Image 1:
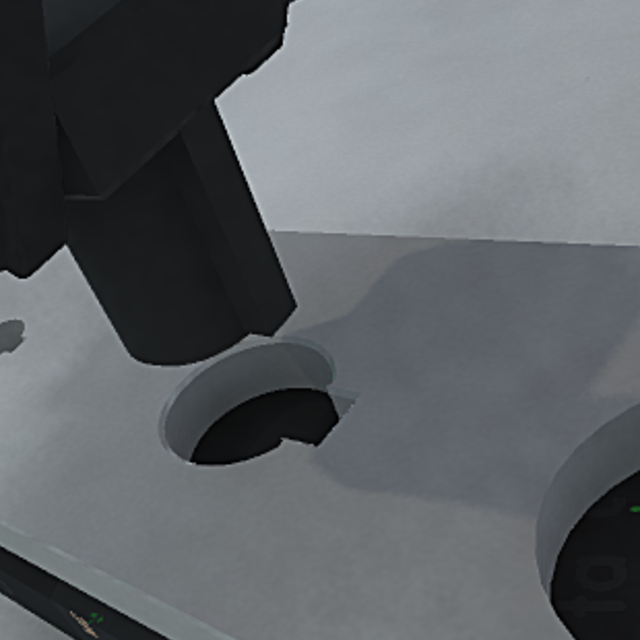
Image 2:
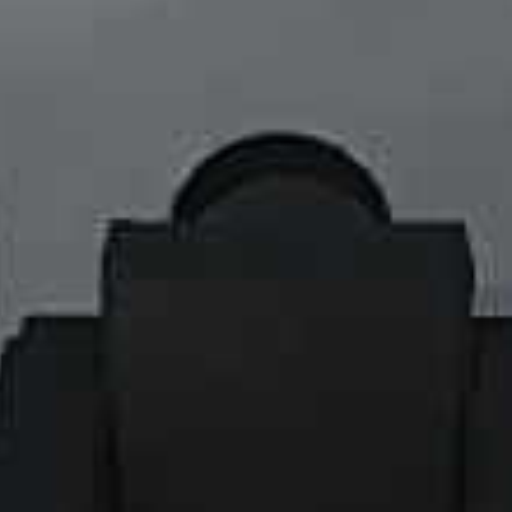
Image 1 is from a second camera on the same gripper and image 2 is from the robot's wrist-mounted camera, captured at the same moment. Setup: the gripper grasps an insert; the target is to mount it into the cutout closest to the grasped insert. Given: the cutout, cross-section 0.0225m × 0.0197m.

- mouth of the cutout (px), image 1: (243, 397)
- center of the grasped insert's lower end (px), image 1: (204, 318)
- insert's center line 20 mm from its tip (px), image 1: (119, 145)
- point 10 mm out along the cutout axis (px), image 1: (209, 326)
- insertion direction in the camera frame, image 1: [0.43, 0.68, 0.60]
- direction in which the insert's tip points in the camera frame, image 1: [0.42, 0.68, 0.60]
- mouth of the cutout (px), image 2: (280, 244)
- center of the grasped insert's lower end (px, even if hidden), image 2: (287, 273)
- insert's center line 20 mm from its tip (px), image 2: (286, 367)
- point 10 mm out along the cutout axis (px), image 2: (280, 283)
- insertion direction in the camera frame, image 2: [0.00, -0.34, 0.94]
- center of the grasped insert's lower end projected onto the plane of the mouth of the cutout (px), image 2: (287, 233)
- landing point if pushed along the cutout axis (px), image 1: (240, 392)
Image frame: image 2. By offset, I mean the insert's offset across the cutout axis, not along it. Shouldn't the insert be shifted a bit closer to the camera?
No
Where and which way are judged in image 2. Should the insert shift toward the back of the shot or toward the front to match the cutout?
Toward the back
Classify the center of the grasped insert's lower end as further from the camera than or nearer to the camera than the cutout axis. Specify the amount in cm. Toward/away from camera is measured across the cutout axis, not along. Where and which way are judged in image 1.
0.1 cm further
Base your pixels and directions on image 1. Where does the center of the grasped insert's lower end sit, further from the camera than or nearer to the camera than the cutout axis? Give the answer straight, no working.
further
